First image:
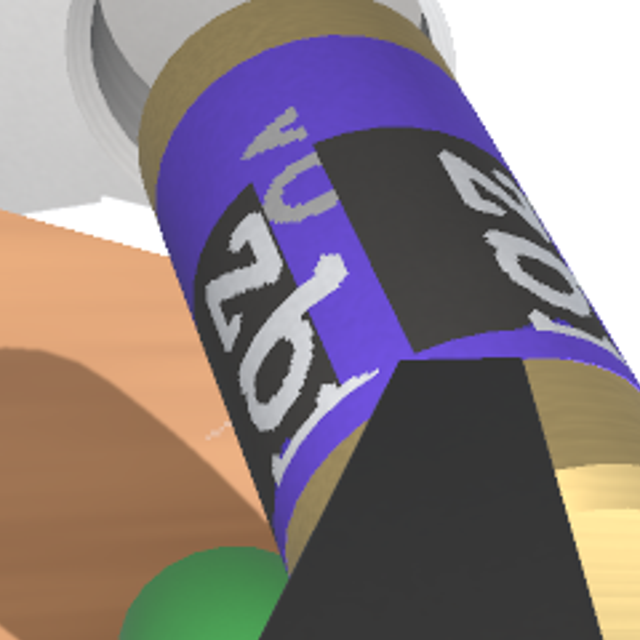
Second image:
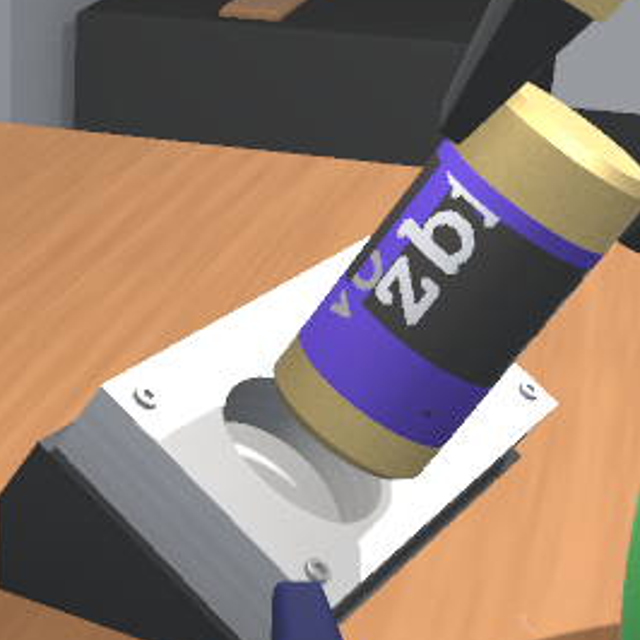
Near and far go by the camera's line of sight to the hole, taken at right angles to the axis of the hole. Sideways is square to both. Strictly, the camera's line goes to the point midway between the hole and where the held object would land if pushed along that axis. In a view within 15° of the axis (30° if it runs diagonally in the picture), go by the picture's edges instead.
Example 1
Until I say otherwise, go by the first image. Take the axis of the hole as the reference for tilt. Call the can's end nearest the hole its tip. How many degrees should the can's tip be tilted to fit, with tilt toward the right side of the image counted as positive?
13°
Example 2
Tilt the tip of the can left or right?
Right
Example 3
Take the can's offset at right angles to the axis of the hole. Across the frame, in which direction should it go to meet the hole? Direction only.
left
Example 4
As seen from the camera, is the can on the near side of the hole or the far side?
far
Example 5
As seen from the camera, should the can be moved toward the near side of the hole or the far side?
near
